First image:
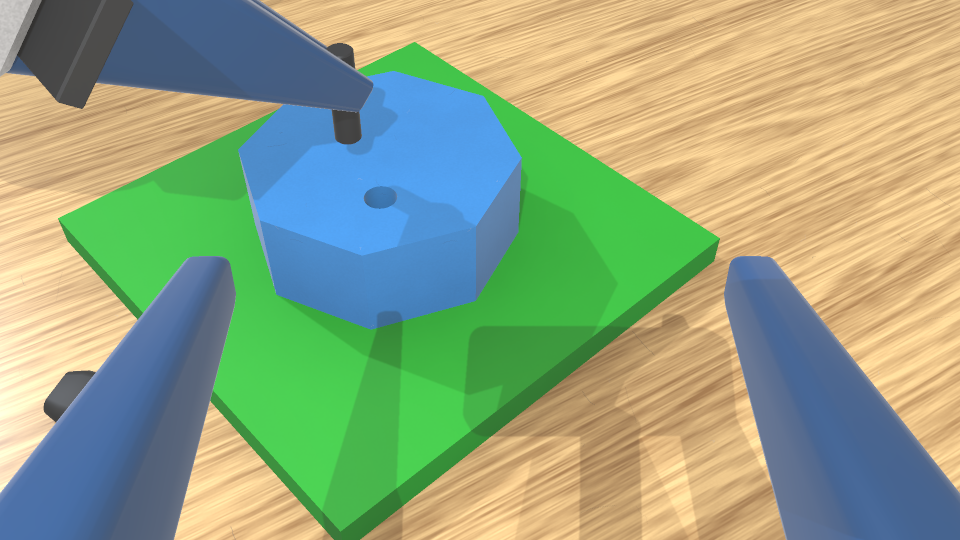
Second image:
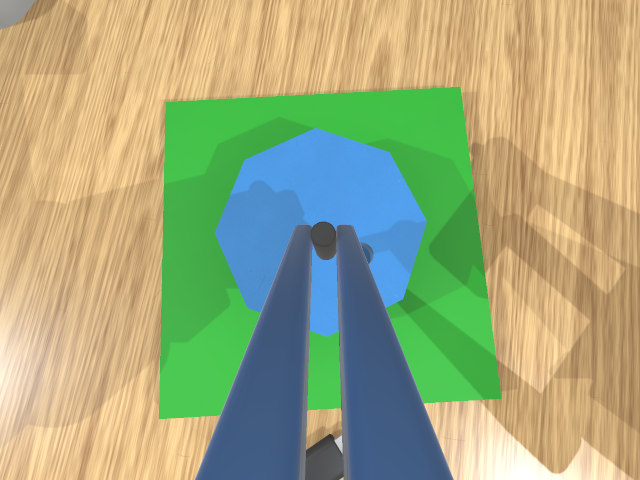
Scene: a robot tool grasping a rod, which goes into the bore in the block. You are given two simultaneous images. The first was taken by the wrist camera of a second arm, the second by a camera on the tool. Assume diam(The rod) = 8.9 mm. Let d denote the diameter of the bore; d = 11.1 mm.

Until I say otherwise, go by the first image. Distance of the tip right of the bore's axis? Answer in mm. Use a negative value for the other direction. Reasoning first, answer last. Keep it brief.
Tip at (348, 137), bore at (380, 197)
Gap along the axis ≈ 15.1 mm
Pushed straight in, it lands at (352, 172)
Its miss has a component of 24.9 px left
Scale that way ≈ 2.99 px/mm
Offset = 24.9 / 2.99 = 8.3 mm
Answer: -8.3

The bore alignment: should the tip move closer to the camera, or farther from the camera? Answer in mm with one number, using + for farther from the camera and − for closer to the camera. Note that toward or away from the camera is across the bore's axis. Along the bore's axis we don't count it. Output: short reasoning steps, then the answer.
Tip at (348, 137), bore at (380, 197)
Gap along the axis ≈ 15.1 mm
Pushed straight in, it lands at (352, 172)
Its miss has a component of 27.6 px farther from the camera
Scale that way ≈ 1.96 px/mm
Offset = 27.6 / 1.96 = 14.1 mm
Answer: -14.1

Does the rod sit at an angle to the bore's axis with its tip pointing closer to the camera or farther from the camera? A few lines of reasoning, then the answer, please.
If it were straight, the rod would be seen about 52° from end-on
It's seen about 54° from end-on
Its top leans 54 - 52 = 2° farther from the camera, so its tip points closer to the camera
Answer: Closer

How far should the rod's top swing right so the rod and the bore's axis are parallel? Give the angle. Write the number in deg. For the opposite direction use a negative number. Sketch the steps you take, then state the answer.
Tip at (348, 137)
30 mm back along its center line: (339, 58)
If it were straight, that would be at (339, 60)
The difference has a component of 0.8 px right
At about 3.28 px/mm, that's 0.8 / 3.28 = 0.2 mm
Its top leans asin(0.2 / 30) = 0° that way
Answer: 0
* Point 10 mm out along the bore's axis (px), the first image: (378, 174)
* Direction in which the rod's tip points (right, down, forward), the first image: [-0.01, 0.72, 0.69]
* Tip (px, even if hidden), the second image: (326, 249)
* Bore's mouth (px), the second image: (361, 254)
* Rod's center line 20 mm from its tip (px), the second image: (324, 240)
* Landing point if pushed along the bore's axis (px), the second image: (325, 254)
